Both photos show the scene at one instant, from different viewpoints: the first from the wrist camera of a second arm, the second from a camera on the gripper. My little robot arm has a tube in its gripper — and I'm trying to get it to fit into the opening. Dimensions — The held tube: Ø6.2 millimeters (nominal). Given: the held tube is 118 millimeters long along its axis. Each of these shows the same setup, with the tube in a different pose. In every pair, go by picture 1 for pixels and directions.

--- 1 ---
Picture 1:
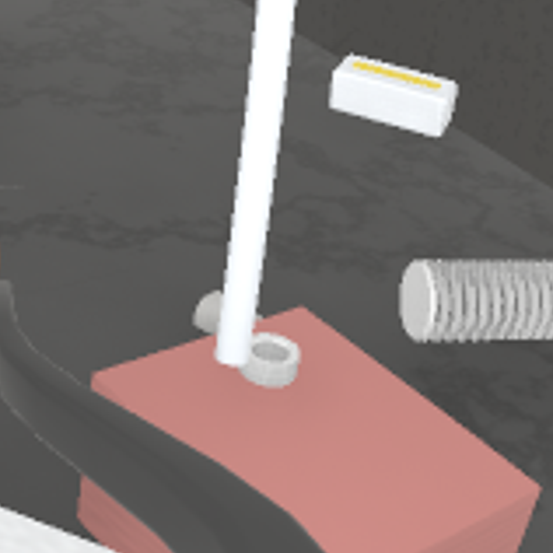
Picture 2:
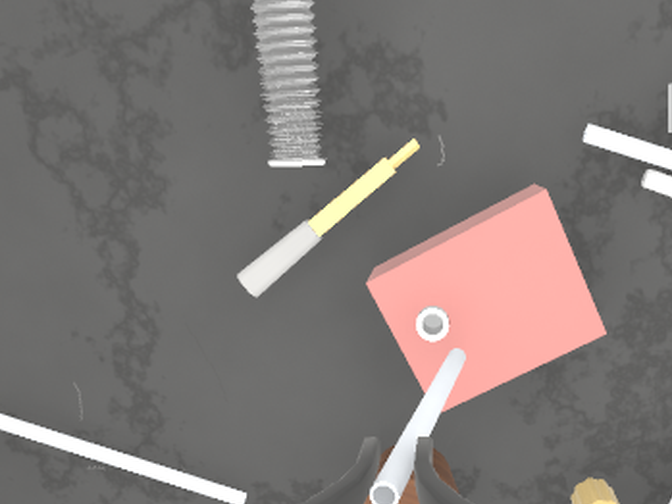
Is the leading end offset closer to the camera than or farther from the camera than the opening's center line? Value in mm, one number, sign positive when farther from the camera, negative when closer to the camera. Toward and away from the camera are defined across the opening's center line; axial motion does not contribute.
-11.3
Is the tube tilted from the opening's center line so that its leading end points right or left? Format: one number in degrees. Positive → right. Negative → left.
2
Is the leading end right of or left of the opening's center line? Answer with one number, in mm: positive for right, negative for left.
-7.0
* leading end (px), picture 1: x=231, y=357

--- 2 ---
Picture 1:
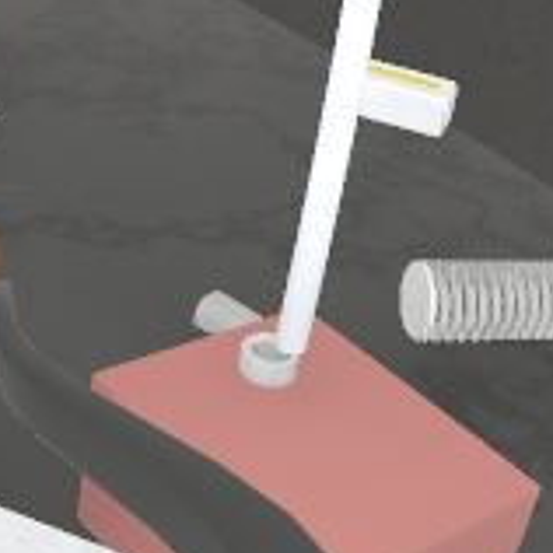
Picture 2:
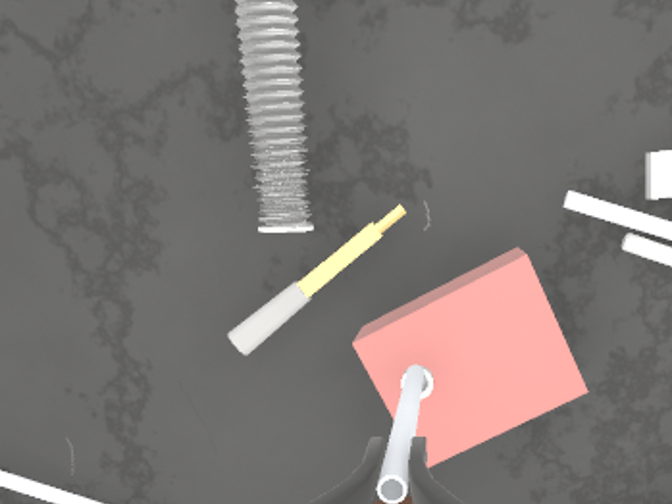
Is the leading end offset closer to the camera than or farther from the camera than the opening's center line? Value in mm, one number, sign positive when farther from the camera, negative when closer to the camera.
1.9
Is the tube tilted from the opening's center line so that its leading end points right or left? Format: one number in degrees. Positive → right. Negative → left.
-2
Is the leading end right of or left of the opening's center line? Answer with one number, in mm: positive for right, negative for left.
3.5
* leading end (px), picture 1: x=290, y=345

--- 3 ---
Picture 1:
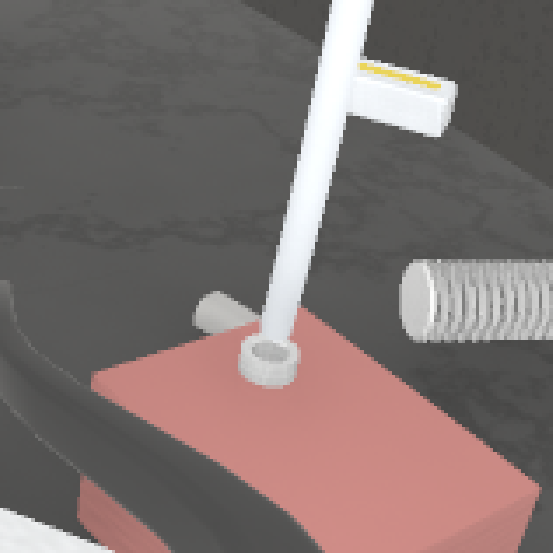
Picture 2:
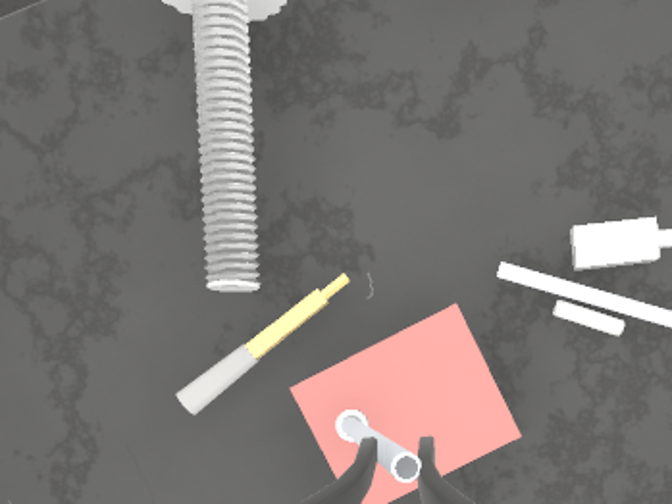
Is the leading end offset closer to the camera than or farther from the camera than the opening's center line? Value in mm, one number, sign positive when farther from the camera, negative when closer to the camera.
-0.2
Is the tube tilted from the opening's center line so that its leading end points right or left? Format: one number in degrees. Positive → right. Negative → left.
-3
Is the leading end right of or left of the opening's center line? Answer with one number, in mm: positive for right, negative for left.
0.2
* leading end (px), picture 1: x=275, y=329

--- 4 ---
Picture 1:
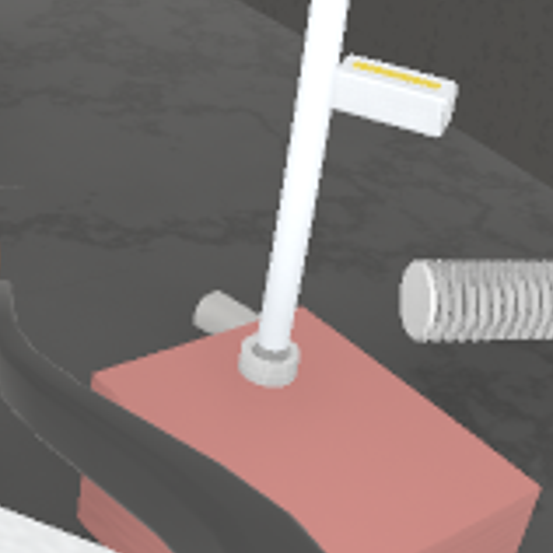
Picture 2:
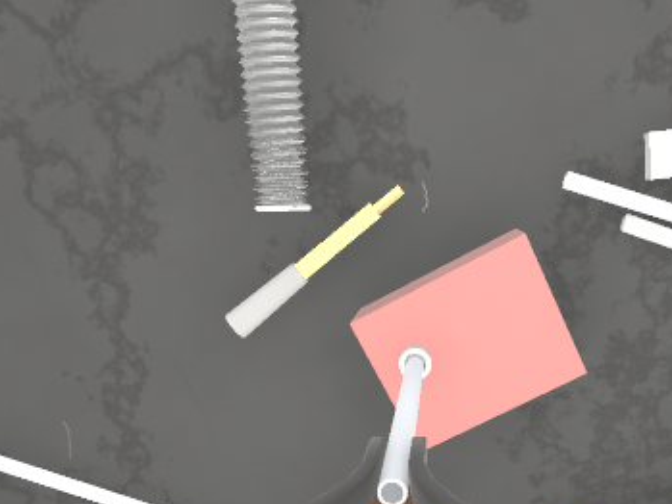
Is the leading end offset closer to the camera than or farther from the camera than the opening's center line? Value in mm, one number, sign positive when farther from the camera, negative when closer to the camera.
0.0
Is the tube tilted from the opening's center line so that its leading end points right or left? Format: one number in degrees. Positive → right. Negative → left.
0
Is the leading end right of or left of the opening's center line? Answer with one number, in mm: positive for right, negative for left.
0.0
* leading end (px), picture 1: x=272, y=341

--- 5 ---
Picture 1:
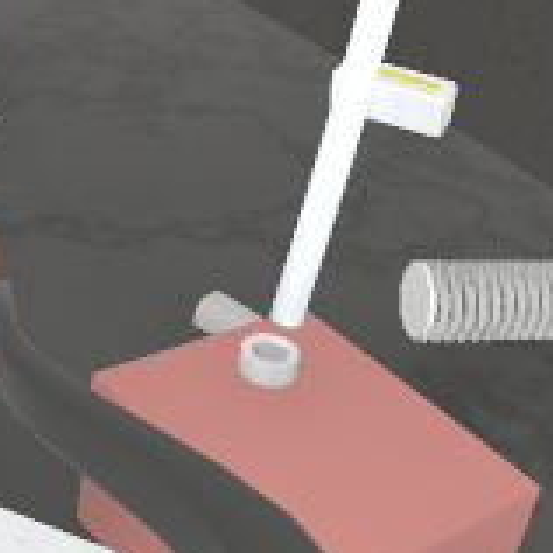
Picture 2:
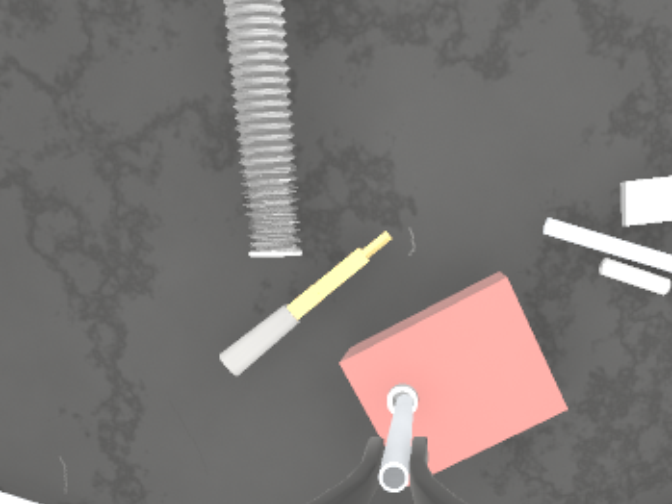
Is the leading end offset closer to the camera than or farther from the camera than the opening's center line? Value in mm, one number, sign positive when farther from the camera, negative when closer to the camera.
-0.7
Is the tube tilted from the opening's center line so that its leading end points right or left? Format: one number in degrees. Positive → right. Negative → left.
-6
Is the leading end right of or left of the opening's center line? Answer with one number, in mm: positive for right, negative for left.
1.8
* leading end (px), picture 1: x=286, y=317

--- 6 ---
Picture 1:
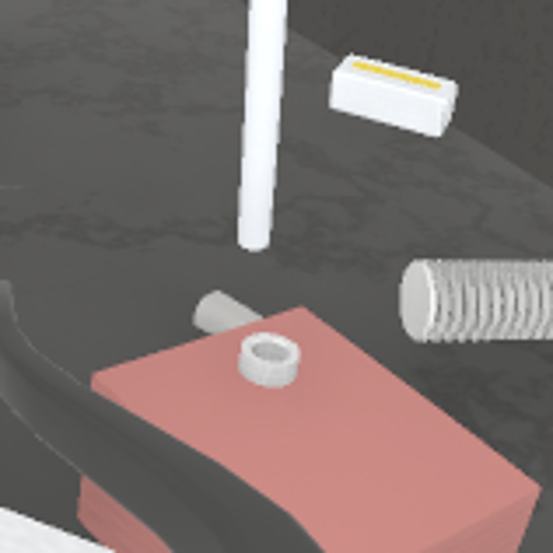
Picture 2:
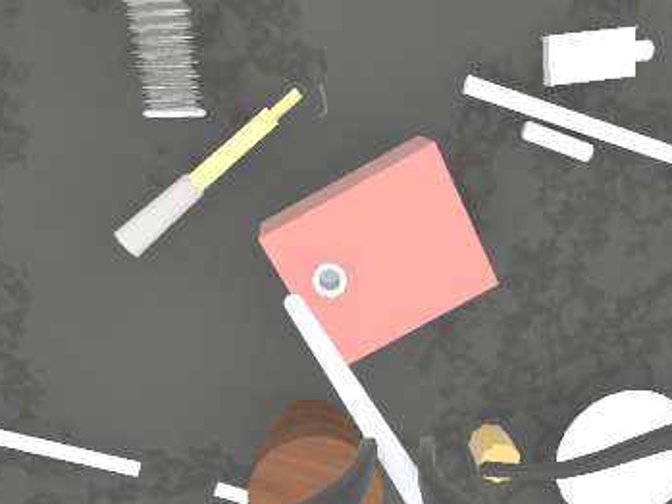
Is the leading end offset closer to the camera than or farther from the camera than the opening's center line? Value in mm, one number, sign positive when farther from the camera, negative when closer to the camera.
11.0
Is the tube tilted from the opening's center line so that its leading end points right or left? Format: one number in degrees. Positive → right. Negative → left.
3
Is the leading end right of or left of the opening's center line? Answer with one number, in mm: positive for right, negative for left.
-7.0
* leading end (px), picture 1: x=253, y=239
